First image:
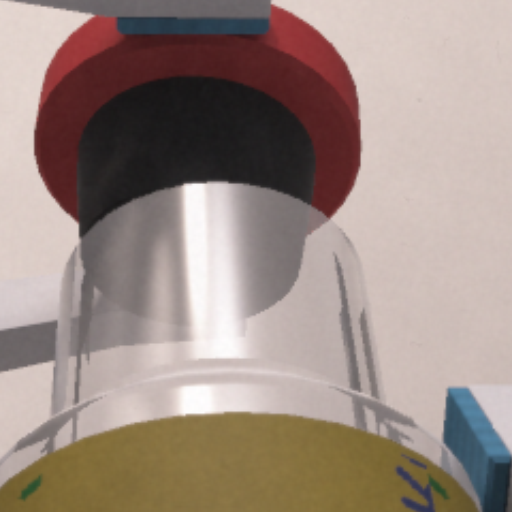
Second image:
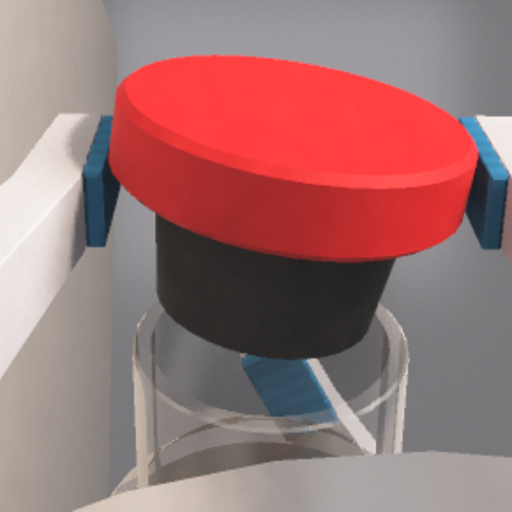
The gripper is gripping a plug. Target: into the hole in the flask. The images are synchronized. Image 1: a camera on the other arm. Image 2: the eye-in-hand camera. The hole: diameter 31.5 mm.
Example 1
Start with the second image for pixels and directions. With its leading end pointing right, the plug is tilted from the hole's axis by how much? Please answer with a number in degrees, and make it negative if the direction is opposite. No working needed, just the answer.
-8
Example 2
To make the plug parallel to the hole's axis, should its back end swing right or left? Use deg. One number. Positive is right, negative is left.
-8
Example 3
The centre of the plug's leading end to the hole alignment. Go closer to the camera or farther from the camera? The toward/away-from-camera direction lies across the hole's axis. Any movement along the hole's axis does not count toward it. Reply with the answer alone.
farther
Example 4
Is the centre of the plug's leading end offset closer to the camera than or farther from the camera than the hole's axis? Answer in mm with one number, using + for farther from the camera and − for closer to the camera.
-3
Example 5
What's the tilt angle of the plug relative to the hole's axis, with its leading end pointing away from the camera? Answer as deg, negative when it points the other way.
-4
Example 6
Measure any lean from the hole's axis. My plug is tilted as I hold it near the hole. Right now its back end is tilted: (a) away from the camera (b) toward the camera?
a
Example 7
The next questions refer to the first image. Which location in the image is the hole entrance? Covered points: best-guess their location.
(212, 299)
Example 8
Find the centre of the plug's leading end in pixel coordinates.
(190, 261)
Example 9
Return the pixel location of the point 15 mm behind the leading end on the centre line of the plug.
(195, 172)
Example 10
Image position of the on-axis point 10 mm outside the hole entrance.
(210, 243)
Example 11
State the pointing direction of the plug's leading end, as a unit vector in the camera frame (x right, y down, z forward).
[-0.06, 0.82, -0.57]
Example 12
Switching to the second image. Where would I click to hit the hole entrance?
(269, 337)
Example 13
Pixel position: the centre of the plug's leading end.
(263, 298)
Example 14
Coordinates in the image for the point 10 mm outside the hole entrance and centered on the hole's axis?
(271, 272)
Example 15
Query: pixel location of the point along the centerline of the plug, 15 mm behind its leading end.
(282, 190)
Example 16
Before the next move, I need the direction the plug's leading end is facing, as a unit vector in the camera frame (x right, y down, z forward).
[-0.15, 0.95, 0.29]
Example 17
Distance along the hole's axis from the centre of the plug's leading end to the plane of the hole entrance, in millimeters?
8 mm
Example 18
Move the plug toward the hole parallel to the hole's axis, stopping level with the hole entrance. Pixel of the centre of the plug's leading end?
(262, 349)
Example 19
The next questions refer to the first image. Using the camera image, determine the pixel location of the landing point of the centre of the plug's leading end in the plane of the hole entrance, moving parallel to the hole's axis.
(191, 305)
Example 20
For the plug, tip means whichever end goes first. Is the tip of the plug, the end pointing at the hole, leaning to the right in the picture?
No
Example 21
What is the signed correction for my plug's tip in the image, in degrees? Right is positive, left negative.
4°
